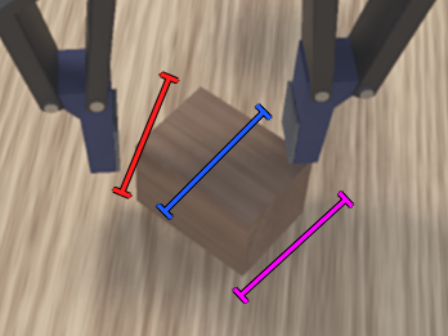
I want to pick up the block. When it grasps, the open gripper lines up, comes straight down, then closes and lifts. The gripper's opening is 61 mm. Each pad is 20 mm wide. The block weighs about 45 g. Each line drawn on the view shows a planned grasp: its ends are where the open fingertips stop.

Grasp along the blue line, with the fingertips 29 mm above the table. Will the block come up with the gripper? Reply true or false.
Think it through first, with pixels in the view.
Open fingertips: (164, 211) and (263, 111)
Way in: clear.
The fingers overlap it by 7 mm from their tips.
Width at the pads: 38 mm
Once gripped, the pads press on it head-on.
Weight: about 45 g
Center of mass: (221, 180), 3 mm horizontally from the middle of where it's gripped
The pads can hold that.
Answer: true
